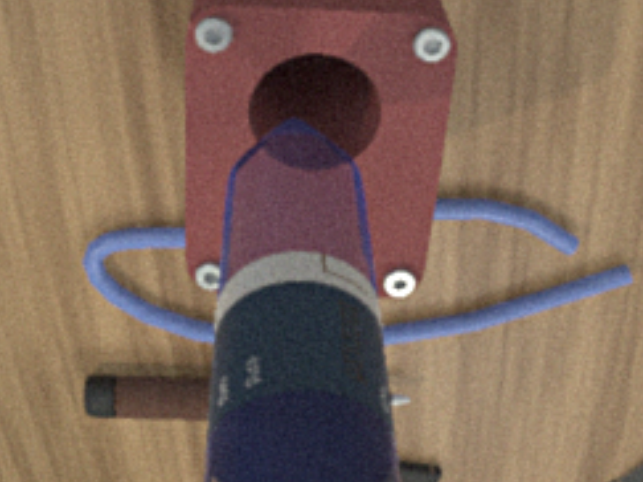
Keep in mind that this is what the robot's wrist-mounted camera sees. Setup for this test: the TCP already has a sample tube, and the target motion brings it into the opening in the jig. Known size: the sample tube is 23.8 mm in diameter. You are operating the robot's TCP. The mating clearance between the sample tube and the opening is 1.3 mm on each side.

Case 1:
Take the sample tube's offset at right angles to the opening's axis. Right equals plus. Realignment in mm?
4.3 mm
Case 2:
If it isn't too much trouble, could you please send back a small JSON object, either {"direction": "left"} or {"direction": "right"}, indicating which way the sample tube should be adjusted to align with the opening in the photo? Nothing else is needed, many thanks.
{"direction": "right"}
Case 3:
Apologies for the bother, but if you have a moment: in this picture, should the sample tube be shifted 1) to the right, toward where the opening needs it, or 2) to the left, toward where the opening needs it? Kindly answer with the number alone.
1
